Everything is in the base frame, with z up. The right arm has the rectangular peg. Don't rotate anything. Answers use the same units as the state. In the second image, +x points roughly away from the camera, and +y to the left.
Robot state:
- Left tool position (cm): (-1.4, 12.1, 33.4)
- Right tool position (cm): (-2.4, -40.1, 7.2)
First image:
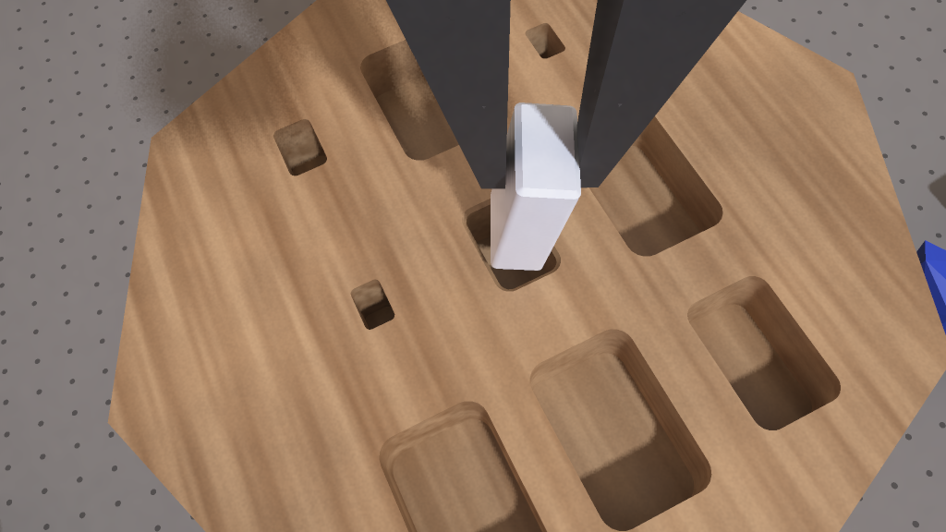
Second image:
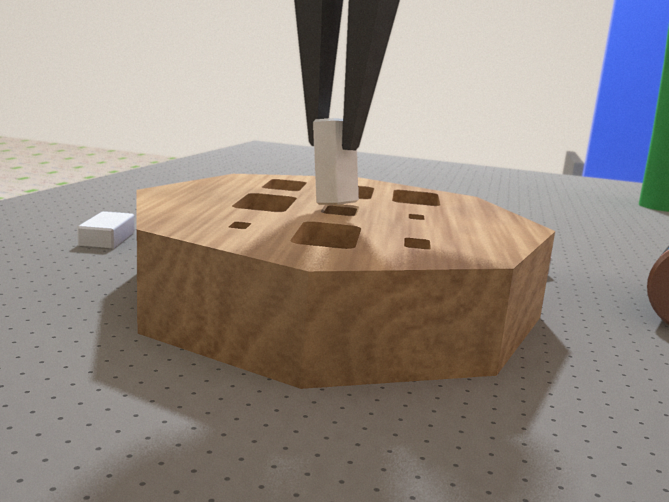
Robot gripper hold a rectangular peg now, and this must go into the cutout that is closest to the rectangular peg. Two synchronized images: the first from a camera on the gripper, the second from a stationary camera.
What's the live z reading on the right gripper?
7.2 cm

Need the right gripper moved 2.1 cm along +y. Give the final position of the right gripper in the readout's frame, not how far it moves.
(-2.4, -38.0, 7.2)
